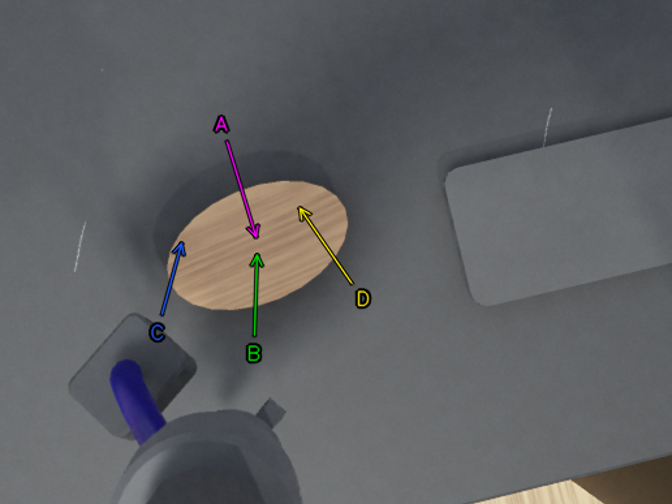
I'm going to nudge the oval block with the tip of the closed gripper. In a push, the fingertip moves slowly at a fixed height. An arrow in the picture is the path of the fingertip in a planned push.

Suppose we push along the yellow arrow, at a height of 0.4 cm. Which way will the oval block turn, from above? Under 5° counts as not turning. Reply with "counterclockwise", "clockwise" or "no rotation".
counterclockwise

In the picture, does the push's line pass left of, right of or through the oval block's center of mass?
Right of it

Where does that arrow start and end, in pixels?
From [351, 283] to [300, 208]
